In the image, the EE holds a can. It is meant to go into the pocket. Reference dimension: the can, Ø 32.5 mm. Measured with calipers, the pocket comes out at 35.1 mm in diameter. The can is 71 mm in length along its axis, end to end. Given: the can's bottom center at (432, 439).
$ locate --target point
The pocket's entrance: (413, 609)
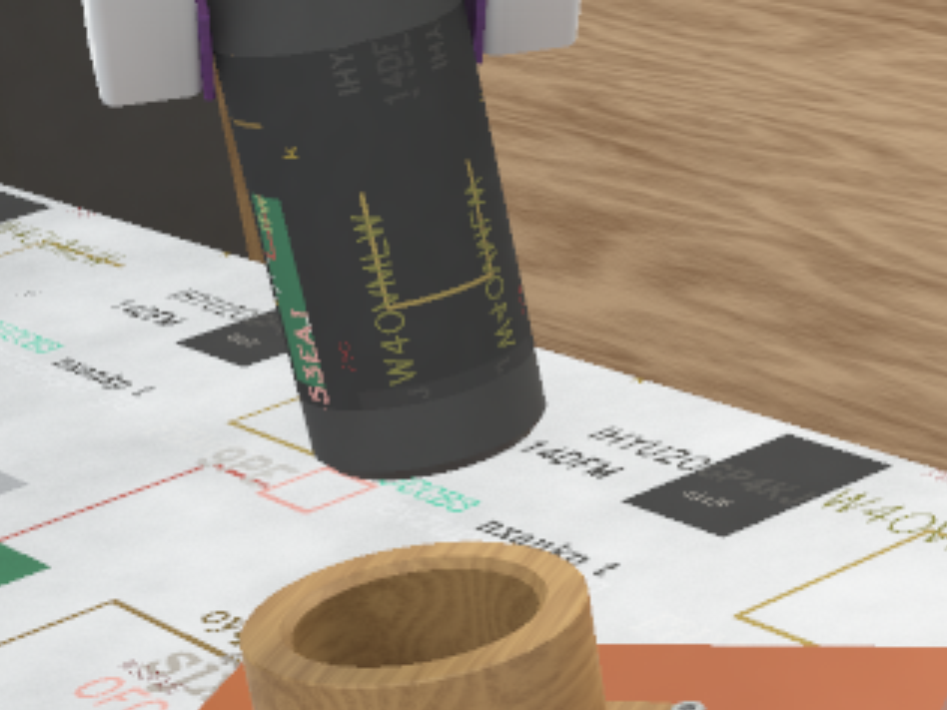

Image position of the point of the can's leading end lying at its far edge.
(426, 407)
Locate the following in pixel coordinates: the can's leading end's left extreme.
(330, 461)
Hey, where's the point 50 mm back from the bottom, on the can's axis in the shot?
(349, 74)
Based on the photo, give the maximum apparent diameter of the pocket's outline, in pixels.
250 px
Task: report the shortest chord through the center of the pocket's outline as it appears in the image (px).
96 px
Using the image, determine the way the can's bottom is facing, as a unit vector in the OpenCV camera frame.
[0.16, 0.86, 0.48]
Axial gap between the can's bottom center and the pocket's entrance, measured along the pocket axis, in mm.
24.0 mm
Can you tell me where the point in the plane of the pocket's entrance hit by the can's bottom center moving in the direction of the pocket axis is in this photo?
(460, 600)
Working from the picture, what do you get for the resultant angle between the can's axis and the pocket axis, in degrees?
3°
